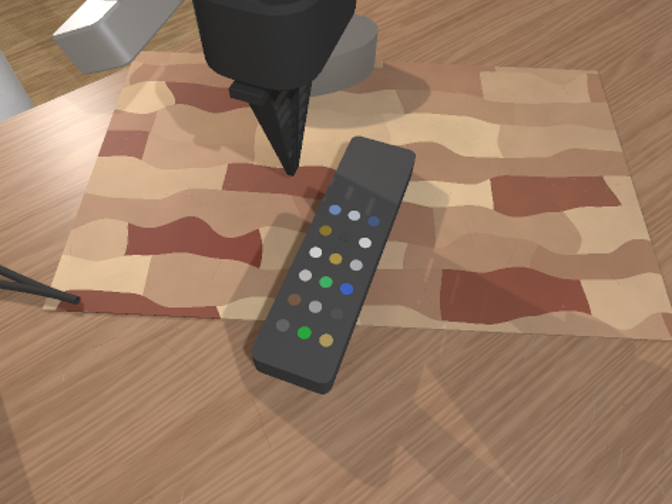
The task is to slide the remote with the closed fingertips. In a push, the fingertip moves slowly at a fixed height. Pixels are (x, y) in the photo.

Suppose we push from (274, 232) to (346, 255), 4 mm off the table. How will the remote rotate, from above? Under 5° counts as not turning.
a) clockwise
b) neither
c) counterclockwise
b

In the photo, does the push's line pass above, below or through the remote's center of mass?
Through it

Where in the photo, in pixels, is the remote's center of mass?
(342, 250)

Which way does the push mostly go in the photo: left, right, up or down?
right
